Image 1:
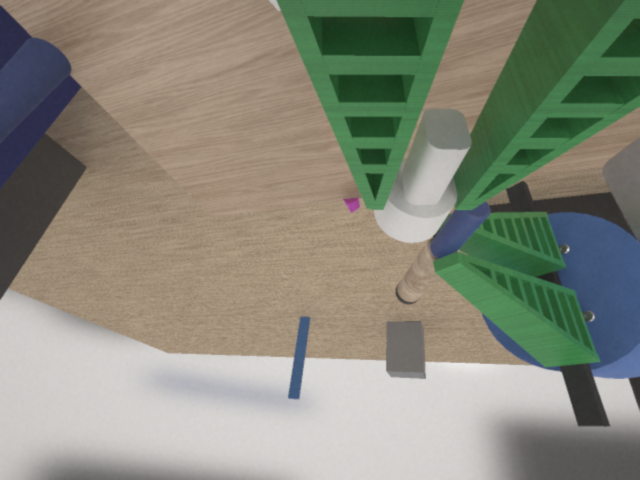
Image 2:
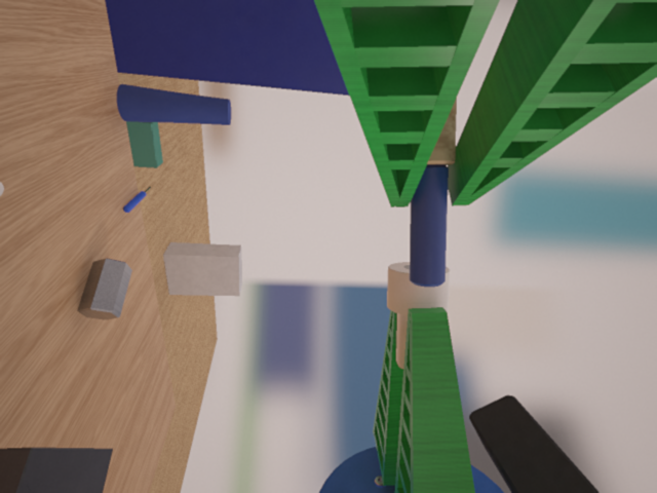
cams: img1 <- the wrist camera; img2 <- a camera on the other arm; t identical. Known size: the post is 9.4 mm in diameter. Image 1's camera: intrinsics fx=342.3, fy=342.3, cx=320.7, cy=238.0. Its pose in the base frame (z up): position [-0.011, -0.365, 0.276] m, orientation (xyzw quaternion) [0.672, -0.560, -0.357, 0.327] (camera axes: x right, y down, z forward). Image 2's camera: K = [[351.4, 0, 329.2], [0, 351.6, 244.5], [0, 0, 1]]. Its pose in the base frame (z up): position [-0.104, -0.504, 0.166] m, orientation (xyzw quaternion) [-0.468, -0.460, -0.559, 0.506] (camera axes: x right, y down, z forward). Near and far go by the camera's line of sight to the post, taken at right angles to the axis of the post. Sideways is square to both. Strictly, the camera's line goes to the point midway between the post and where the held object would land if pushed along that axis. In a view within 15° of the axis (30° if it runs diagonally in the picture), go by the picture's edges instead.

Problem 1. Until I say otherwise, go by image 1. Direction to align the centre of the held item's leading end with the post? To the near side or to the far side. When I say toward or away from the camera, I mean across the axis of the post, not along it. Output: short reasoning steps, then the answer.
Image 1: leading end at (407, 213), post at (476, 206)
Image 2: leading end at (418, 267), post at (426, 283)
Let g be the gap along the axis, d the offset away from image 1's camera, and s the offset to the right in image 1
s ≈ -15.9 mm
In image 1 it looks -12.6 mm out along the axis: 0.66 g + 0.75 d + 0.08 s = -12.6
In image 2 it looks -5.1 mm out along the axis: 0.97 g + 0.2 d + 0.15 s = -5.1
Solving: g = 0.4 mm, d = -15.4 mm
Answer: far side
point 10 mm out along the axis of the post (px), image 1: (491, 186)
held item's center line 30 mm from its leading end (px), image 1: (440, 141)
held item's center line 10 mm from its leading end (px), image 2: (417, 296)
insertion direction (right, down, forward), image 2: [-0.02, -0.99, -0.15]
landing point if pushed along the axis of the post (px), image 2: (418, 266)
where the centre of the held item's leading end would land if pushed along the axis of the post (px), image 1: (406, 214)
